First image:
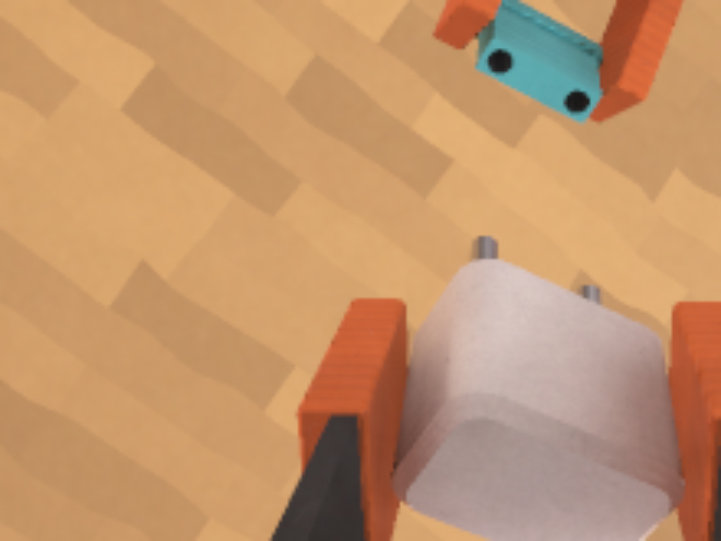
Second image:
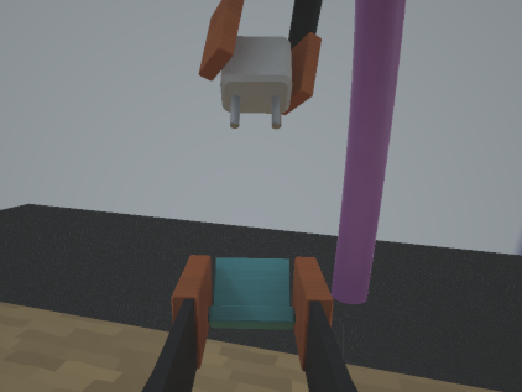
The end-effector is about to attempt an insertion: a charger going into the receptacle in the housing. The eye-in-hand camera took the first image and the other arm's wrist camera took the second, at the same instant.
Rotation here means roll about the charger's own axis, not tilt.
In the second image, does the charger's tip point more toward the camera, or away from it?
Toward
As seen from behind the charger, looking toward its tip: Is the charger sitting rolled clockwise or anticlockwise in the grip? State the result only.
Clockwise
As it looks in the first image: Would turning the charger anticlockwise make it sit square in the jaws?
Yes
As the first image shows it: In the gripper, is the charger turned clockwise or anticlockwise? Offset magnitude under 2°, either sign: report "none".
Clockwise
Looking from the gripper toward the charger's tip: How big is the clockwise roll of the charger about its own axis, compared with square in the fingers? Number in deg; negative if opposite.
30
